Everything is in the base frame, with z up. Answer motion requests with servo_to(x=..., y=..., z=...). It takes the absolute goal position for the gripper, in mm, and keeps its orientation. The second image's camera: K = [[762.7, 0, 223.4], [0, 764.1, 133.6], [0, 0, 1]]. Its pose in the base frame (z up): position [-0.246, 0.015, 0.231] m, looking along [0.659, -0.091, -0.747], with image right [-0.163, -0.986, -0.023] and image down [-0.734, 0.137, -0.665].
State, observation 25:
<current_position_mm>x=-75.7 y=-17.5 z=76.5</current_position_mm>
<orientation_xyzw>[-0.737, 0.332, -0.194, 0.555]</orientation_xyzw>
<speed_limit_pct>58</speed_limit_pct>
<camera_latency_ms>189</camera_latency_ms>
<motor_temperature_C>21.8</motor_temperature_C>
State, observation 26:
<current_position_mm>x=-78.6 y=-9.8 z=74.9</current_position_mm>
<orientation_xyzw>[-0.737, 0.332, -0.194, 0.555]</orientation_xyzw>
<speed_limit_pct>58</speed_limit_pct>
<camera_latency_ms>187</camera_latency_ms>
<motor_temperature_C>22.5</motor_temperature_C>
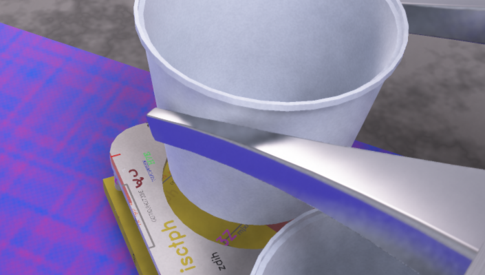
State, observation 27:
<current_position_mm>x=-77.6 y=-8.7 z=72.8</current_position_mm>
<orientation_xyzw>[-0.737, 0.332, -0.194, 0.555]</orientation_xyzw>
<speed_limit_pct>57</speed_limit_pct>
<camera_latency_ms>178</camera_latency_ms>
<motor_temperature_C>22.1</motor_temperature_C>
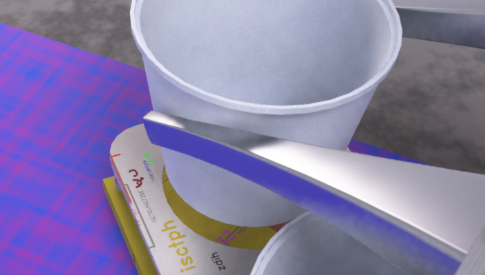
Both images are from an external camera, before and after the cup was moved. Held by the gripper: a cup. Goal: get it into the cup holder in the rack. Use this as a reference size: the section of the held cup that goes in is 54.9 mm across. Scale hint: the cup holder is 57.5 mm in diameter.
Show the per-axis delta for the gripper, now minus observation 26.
x=1.0 y=1.1 z=-2.1
